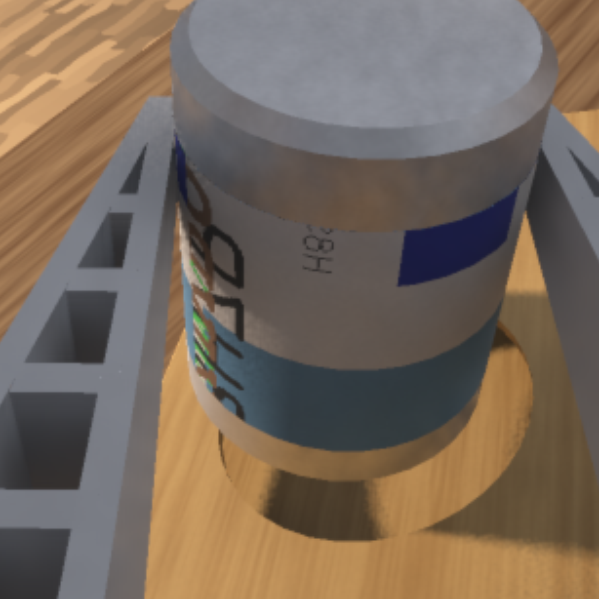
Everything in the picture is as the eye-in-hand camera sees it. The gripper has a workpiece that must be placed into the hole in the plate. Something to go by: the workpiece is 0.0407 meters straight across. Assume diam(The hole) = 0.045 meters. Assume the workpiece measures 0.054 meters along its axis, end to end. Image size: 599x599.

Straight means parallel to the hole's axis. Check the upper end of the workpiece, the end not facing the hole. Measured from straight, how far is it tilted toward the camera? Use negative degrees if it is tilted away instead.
8°

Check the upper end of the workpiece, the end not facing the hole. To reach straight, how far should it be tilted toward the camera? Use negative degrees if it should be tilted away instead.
-8°

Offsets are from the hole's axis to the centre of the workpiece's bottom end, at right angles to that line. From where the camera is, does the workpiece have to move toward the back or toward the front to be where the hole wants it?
front

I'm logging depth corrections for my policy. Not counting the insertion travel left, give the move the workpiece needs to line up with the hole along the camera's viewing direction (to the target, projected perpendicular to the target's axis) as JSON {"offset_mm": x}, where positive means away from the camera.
{"offset_mm": -3.0}

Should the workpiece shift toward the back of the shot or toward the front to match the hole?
Toward the front

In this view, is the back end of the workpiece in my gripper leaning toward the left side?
No

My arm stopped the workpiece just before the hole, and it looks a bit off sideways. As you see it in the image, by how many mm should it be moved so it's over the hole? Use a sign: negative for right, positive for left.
-3.0 mm

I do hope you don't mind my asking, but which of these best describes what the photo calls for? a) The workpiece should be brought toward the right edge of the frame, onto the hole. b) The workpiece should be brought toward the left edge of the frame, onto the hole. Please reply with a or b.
a
